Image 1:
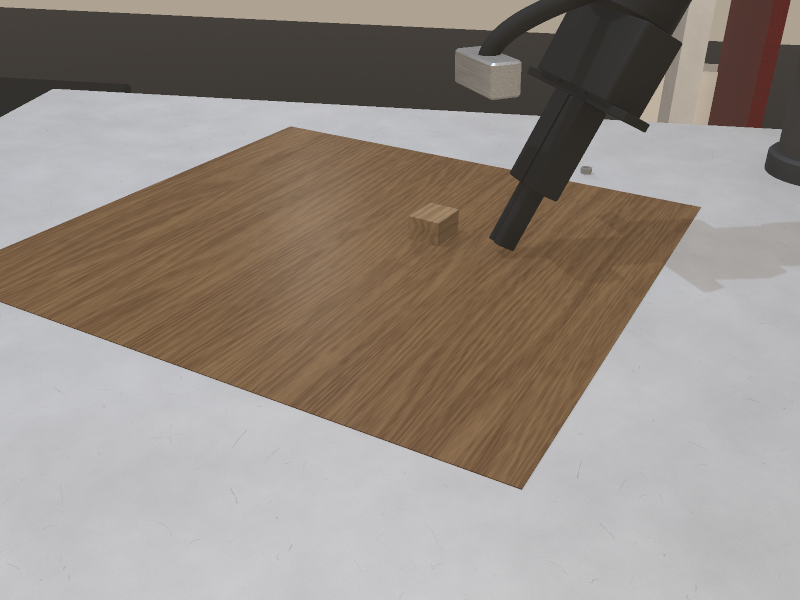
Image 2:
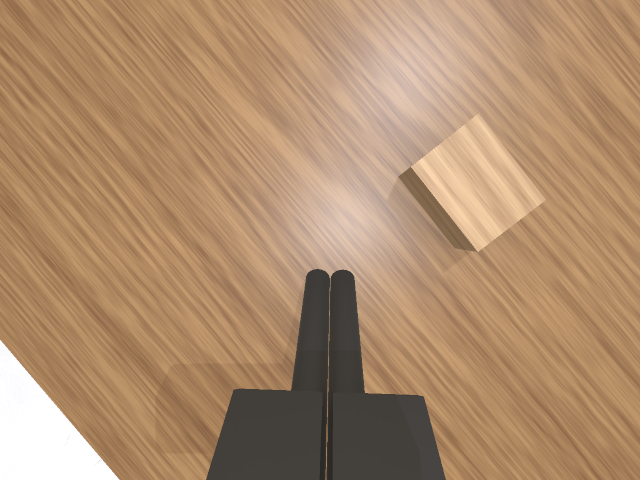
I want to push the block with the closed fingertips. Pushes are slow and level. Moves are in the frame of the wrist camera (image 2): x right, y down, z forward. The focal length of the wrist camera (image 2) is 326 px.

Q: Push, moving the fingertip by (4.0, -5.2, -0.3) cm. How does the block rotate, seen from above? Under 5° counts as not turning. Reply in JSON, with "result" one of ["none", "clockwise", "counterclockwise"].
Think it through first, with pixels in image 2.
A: The push goes from (329, 289) to (447, 138).
In image 2, it goes mostly up.
The center of mass is at (465, 187).
The push's line passes left of the center of mass.
Pushing up, left of the center of mass, turns it clockwise.
Answer: {"result": "clockwise"}
